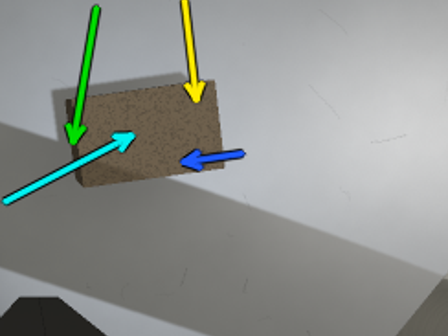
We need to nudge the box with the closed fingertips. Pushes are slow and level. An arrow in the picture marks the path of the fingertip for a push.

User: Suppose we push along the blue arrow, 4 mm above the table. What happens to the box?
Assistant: It slides, and turns clockwise by about 20° (seen from above).

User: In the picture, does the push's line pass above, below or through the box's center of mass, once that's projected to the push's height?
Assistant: Below it

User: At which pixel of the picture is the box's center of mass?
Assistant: [140, 132]

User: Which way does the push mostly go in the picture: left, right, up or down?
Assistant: left

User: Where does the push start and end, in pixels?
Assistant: From [241, 153] to [184, 162]
